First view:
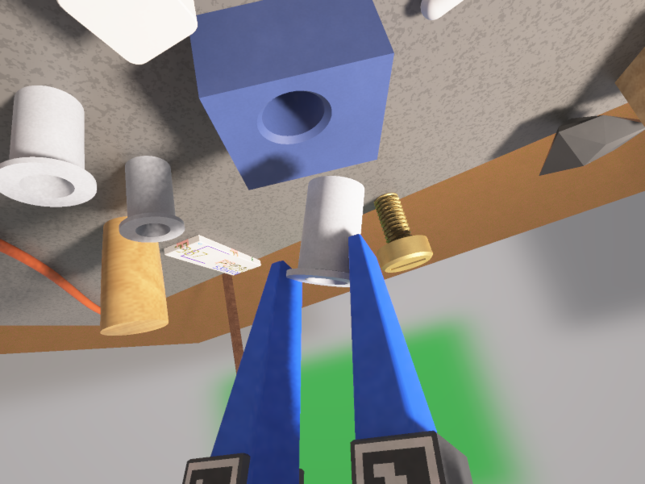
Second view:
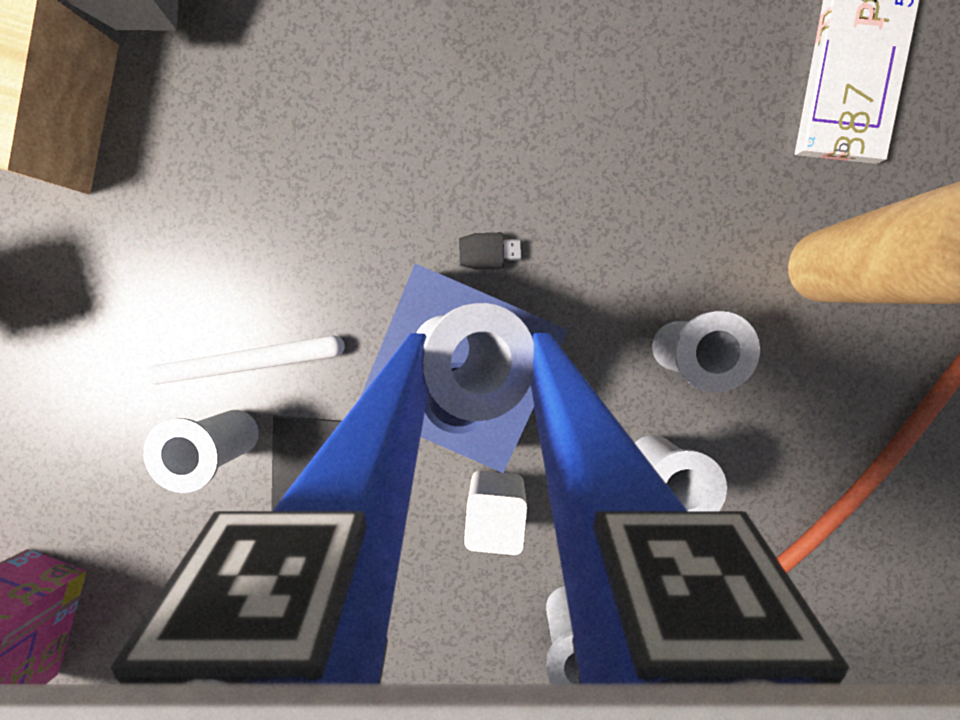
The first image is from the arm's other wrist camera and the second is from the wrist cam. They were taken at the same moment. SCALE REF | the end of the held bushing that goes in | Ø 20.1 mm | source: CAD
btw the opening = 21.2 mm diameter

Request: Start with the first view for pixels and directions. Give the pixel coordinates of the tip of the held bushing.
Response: (336, 187)
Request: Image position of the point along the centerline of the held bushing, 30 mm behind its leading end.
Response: (327, 270)
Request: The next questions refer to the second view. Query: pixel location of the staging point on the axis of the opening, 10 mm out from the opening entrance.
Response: (454, 403)
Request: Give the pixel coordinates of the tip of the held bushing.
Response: (445, 348)
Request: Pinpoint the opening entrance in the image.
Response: (457, 398)
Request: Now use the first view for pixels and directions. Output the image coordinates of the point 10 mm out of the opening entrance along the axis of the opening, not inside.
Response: (301, 144)
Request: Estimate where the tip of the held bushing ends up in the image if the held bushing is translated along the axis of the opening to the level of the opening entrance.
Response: (323, 143)
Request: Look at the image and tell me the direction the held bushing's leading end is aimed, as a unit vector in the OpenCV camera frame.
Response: [0.11, -0.97, 0.22]
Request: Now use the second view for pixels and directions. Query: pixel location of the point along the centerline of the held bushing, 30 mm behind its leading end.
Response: (476, 361)
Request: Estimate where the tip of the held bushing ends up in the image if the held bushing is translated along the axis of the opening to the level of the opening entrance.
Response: (452, 344)
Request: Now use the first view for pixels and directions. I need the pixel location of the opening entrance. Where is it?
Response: (295, 119)
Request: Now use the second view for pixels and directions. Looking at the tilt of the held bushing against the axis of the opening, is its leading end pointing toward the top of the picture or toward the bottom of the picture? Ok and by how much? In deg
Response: Up, 2 degrees
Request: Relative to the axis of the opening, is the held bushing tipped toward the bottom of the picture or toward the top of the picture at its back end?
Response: Down
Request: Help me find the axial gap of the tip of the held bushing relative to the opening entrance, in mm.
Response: 19.3 mm
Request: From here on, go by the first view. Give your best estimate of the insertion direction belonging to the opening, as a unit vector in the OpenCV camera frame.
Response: [-0.23, -0.91, 0.34]
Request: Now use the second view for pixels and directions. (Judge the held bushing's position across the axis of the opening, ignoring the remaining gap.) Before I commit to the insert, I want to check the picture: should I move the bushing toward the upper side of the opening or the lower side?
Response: Move it toward the lower side in the picture.
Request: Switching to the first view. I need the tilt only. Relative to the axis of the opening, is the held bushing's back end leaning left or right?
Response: Left
